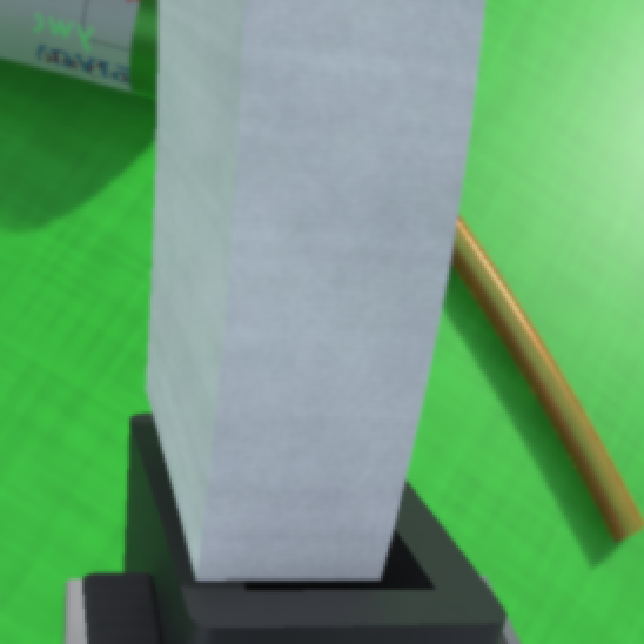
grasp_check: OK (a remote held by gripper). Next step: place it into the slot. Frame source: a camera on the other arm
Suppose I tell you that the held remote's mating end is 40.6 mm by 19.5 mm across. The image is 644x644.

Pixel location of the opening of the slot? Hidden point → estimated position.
(293, 497)
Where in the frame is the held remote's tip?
(249, 476)
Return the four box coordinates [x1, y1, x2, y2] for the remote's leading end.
[153, 397, 368, 581]
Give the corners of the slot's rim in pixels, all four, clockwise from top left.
(179, 430), (325, 431), (436, 589), (246, 591)
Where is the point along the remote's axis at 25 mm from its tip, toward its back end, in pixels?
(274, 275)
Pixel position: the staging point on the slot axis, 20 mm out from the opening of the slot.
(310, 336)
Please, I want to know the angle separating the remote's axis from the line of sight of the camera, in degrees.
58.7
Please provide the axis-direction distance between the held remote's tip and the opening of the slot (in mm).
2.7
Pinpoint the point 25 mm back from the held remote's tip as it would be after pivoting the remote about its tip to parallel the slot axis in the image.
(266, 266)
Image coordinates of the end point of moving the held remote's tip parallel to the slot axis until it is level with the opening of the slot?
(247, 498)
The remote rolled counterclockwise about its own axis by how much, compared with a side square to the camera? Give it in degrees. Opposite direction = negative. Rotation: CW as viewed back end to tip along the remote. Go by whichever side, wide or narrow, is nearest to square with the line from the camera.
16.2
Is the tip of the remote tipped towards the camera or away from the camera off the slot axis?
Away
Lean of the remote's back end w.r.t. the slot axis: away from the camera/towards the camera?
Towards
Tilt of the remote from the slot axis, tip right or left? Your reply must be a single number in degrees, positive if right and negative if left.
-2.2
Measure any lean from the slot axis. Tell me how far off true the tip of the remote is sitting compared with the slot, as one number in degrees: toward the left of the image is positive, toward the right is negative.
2.2°
